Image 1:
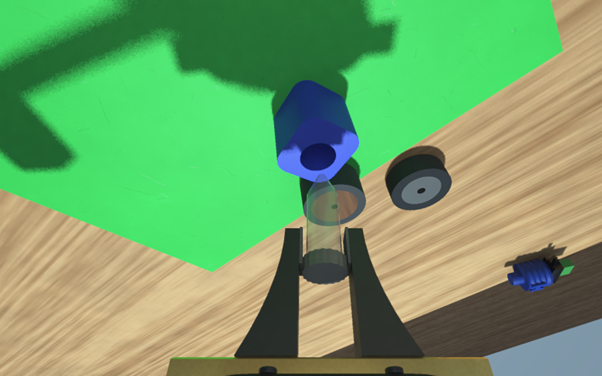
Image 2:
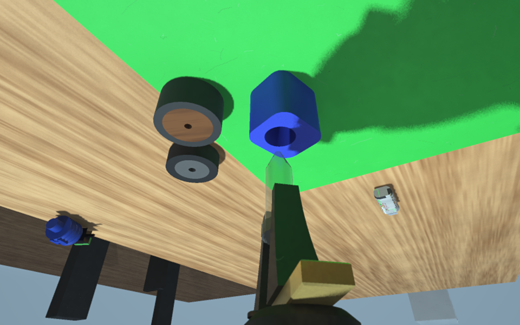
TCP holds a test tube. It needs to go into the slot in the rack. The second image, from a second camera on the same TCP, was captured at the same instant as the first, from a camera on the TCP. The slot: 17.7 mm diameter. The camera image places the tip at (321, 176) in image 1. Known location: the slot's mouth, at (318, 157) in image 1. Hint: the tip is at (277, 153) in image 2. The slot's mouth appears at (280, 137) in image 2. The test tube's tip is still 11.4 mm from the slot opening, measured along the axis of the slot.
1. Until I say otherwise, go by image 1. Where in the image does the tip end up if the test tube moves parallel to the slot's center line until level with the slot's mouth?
(318, 160)

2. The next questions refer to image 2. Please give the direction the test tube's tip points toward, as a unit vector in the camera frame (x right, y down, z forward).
[0.00, -0.74, 0.67]

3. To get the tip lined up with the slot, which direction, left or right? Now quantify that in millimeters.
right, 2 mm

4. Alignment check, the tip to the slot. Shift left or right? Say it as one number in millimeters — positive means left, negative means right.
-2

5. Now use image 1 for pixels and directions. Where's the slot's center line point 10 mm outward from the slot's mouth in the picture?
(321, 171)

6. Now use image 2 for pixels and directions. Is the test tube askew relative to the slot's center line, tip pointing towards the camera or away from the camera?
away

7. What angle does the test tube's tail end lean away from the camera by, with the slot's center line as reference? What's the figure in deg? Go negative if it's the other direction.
-7

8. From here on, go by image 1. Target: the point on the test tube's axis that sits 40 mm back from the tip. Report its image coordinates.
(324, 251)

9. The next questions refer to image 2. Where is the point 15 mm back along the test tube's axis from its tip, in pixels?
(278, 174)

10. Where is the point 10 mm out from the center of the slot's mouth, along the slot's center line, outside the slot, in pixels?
(280, 151)

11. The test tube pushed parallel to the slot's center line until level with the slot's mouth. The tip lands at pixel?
(277, 136)
